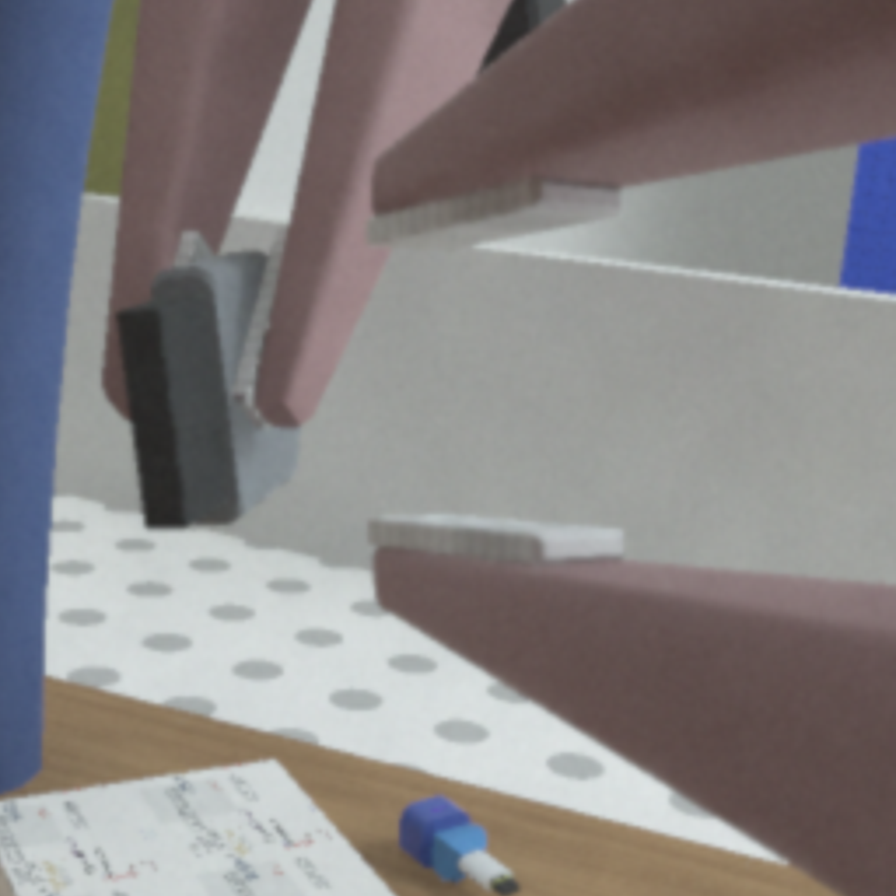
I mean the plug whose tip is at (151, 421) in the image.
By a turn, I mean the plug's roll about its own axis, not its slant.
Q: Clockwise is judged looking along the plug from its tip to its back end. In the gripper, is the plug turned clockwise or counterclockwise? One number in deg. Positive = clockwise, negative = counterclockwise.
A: -4
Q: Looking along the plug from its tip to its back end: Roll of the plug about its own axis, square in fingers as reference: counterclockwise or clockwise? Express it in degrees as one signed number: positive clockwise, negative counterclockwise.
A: -4
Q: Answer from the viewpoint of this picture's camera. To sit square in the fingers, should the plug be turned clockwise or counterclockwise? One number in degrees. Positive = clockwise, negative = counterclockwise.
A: 4
